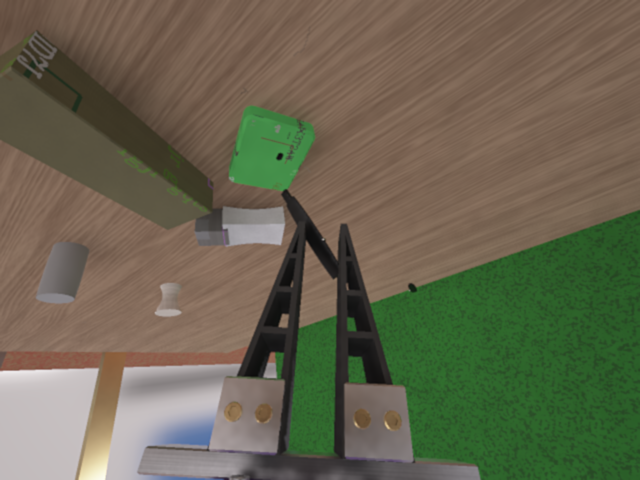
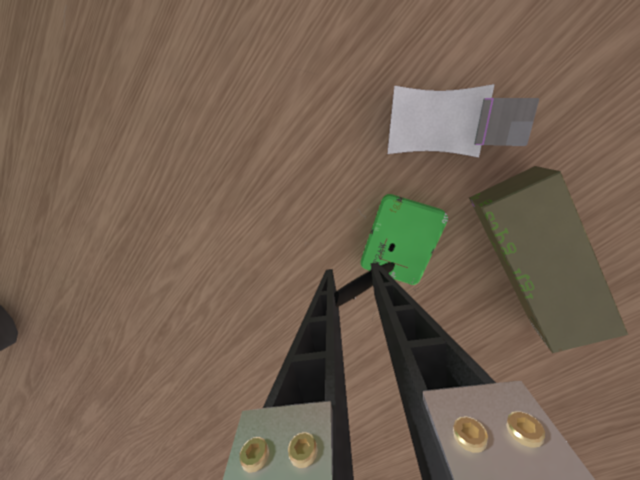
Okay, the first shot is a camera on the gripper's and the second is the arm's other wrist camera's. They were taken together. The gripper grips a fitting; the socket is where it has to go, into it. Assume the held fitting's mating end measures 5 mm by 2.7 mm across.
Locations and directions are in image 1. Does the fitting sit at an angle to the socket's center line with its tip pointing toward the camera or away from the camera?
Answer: Toward

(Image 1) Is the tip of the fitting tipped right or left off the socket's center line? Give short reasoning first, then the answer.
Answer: Tip at (284, 192)
30 mm back along its center line: (316, 241)
If it were straight, that would be at (290, 245)
The difference has a component of 26.5 px right
At about 2.22 px/mm, that's 26.5 / 2.22 = 11.9 mm
Its tail end leans asin(11.9 / 30) = 23° that way, so its tip points left
So: Left
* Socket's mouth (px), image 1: (279, 156)
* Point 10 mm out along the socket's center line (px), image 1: (281, 170)
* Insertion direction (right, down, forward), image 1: [-0.16, -0.86, 0.49]
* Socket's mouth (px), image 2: (391, 247)
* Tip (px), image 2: (391, 266)
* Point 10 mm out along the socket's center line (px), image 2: (391, 254)
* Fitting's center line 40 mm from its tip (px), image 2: (347, 292)
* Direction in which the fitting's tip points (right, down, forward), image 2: [0.62, -0.17, 0.77]
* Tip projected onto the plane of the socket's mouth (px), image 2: (391, 247)
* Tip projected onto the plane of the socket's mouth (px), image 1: (279, 156)
